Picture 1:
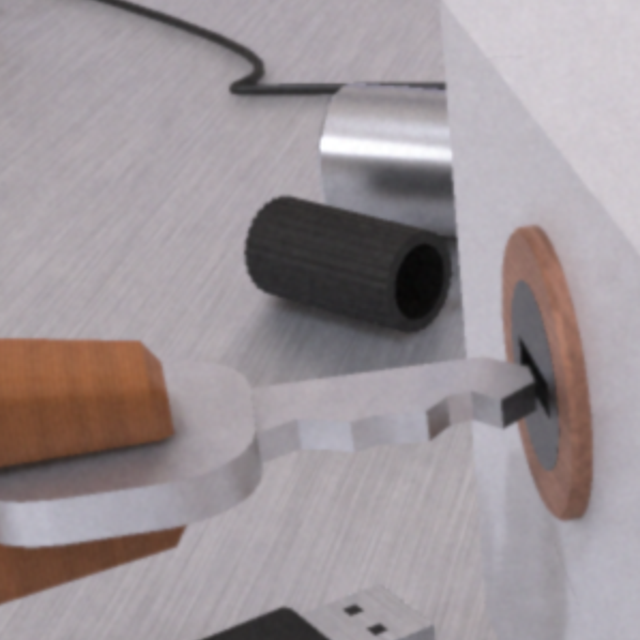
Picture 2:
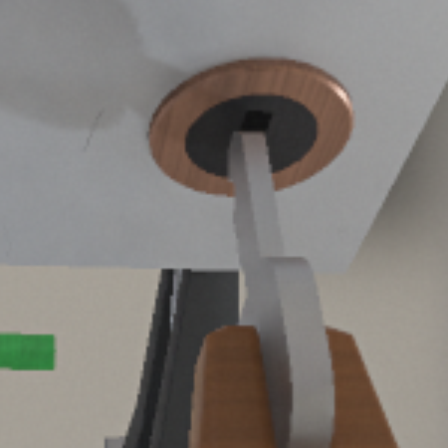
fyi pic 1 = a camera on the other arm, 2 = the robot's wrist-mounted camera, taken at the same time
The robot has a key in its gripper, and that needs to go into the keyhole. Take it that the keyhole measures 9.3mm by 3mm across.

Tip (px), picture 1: [532, 388]
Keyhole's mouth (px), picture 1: [534, 376]
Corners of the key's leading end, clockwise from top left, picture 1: [528, 367], [534, 381], [536, 410], [530, 396]
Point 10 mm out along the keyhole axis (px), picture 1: [405, 395]
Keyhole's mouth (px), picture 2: [250, 138]
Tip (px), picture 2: [242, 140]
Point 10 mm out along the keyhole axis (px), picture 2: [262, 209]
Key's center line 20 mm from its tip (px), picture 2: [264, 284]
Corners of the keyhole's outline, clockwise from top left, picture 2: [246, 110], [273, 111], [255, 164], [229, 163]
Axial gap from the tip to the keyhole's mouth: 0.3 mm
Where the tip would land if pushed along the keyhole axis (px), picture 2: [241, 138]
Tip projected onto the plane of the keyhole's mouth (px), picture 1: [535, 388]
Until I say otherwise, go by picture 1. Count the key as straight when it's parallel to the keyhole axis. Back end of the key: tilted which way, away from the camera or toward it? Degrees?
Away from the camera, 4°
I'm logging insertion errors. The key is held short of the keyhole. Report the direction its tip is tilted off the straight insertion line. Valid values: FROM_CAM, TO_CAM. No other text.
TO_CAM
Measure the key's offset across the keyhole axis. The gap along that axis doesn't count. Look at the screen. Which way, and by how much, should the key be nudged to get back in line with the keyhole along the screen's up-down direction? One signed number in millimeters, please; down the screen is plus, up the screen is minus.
-0.9 mm
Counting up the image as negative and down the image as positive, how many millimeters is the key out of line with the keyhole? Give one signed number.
+0.9 mm
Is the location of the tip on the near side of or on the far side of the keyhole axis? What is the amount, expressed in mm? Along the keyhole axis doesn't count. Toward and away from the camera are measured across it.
0.4 mm to the far side
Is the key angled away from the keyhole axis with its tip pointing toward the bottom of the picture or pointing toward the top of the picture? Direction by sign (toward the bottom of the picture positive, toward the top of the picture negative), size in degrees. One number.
0
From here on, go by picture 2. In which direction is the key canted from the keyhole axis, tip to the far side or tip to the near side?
Far side
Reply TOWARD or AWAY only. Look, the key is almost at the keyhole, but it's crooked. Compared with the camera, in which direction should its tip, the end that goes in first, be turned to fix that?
TOWARD
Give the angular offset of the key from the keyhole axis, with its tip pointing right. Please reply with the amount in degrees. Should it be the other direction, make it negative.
0
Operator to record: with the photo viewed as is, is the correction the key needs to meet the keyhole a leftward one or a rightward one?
Rightward
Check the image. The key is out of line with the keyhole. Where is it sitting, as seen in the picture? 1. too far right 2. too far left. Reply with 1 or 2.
2
